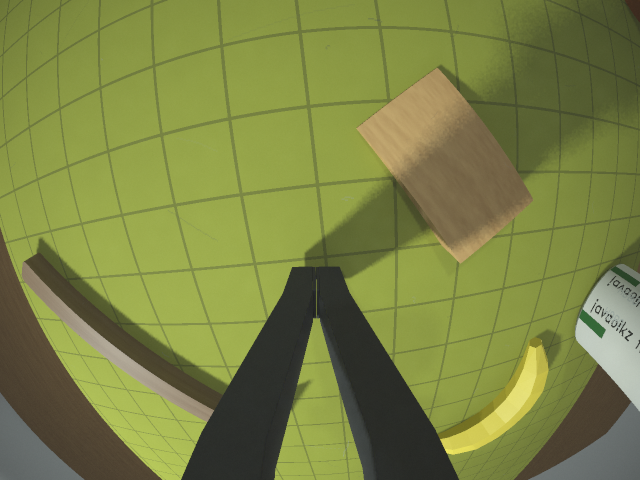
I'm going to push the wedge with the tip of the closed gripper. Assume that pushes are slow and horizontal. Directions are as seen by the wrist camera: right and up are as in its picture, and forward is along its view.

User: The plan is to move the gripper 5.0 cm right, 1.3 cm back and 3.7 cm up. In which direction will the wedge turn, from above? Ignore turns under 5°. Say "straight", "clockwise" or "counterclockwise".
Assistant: straight
